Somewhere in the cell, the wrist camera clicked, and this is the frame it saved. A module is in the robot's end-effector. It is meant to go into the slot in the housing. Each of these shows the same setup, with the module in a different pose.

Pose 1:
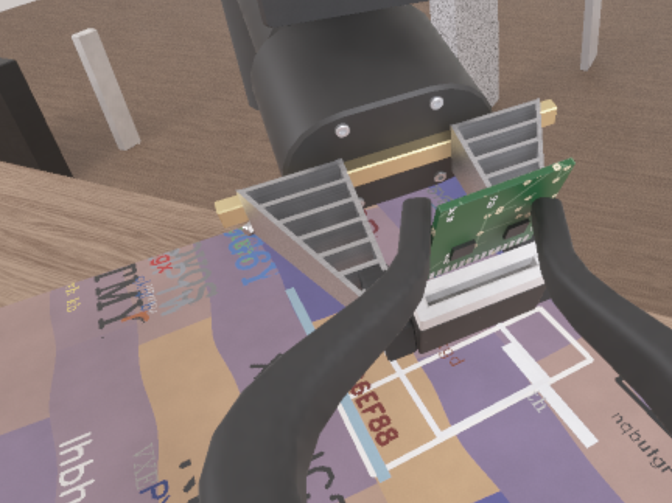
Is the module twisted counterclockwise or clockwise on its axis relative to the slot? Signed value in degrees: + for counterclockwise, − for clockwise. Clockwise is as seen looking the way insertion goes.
3
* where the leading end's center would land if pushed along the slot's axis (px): [472, 276]
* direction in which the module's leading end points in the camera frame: [-0.14, 0.47, 0.87]

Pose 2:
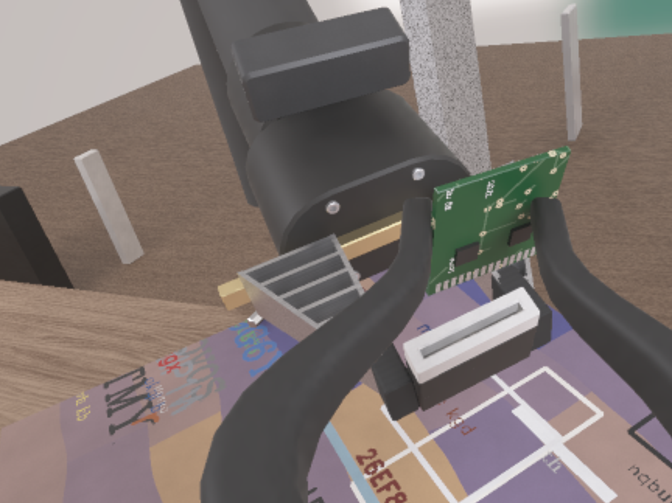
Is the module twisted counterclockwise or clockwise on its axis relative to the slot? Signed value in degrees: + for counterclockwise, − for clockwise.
-1
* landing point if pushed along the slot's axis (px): [479, 325]
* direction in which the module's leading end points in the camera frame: [-0.07, 0.65, 0.76]

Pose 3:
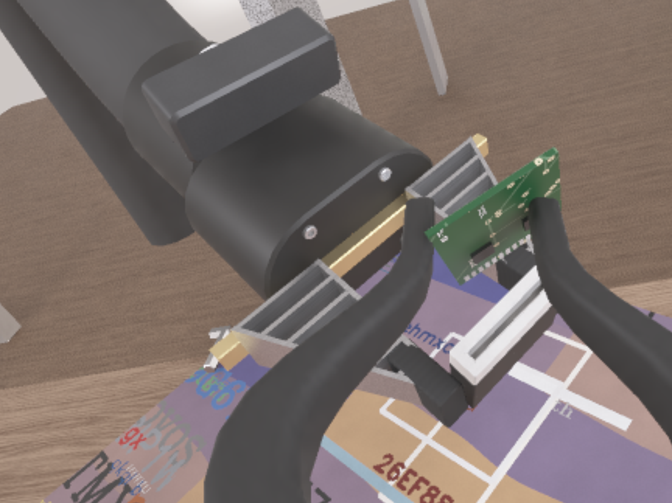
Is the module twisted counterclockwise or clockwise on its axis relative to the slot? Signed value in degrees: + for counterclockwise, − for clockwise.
-15
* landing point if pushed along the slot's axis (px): [503, 292]
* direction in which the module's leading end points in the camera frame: [0.19, 0.38, 0.91]

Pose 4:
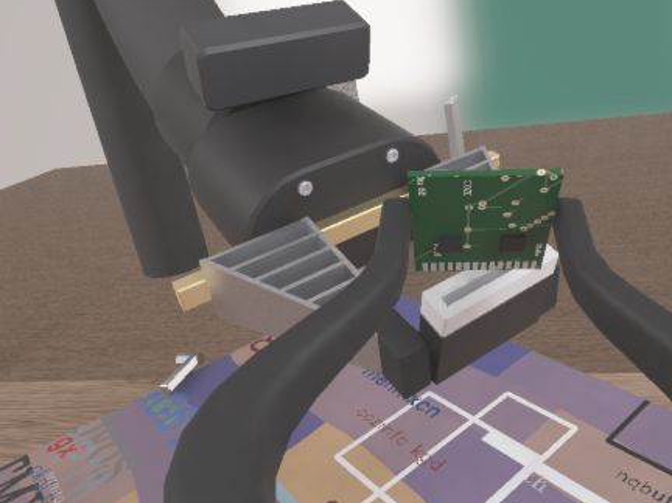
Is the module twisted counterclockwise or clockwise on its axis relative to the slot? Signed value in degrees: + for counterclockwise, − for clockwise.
-36
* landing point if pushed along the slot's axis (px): [475, 284]
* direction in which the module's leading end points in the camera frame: [0.00, 0.60, 0.80]

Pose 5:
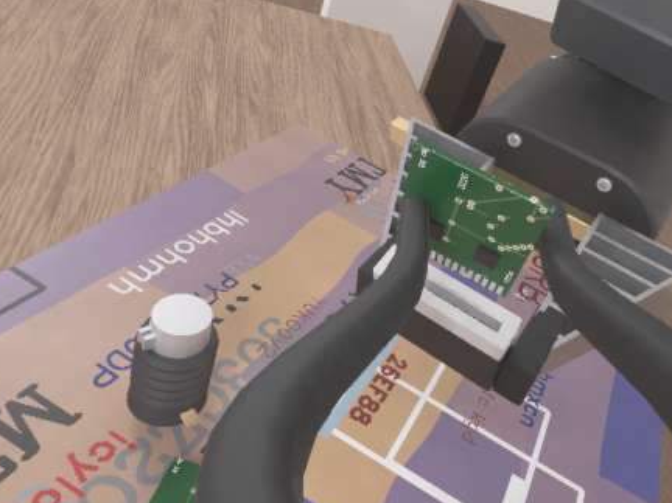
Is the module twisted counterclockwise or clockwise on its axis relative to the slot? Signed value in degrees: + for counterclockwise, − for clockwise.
6
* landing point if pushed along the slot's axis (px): [448, 282]
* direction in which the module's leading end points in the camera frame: [-0.18, 0.58, 0.79]
